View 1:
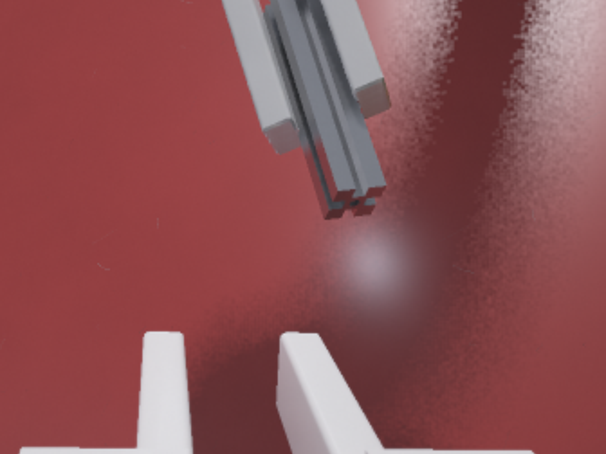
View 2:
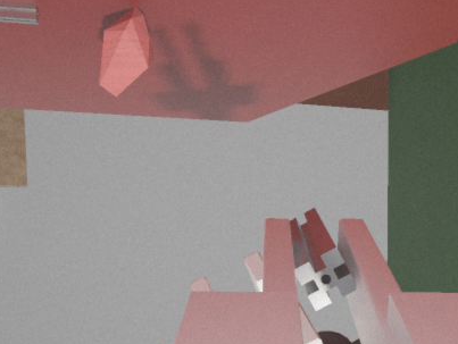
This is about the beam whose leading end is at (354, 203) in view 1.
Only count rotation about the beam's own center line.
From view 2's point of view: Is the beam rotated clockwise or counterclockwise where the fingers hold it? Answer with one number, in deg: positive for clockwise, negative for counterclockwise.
-29

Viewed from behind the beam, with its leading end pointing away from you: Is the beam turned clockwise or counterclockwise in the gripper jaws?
counterclockwise

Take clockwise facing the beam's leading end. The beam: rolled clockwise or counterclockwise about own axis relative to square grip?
clockwise
